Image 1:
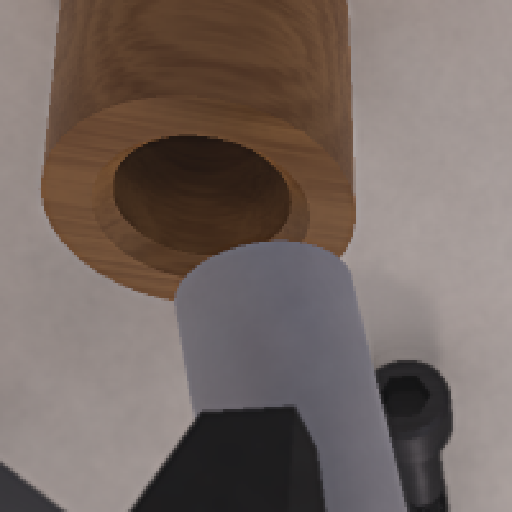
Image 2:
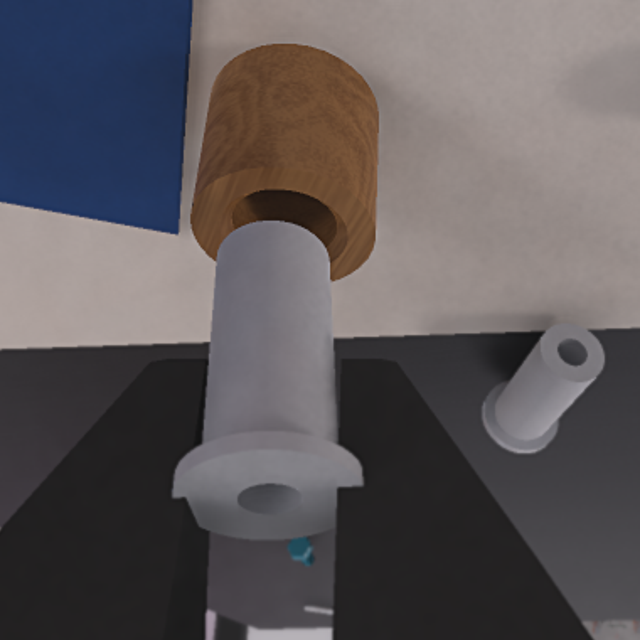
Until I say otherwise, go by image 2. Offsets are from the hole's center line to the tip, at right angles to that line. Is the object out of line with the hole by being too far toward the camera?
Yes
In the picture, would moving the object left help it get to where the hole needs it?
No
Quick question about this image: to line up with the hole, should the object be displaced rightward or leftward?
It should be displaced rightward.
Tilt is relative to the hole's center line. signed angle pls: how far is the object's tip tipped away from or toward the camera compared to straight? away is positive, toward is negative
+9.9°
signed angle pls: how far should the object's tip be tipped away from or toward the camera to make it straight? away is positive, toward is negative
-9.9°
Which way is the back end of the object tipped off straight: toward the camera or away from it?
The back end is tipped toward the camera.
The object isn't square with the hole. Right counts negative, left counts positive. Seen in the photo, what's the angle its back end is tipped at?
-3.5°
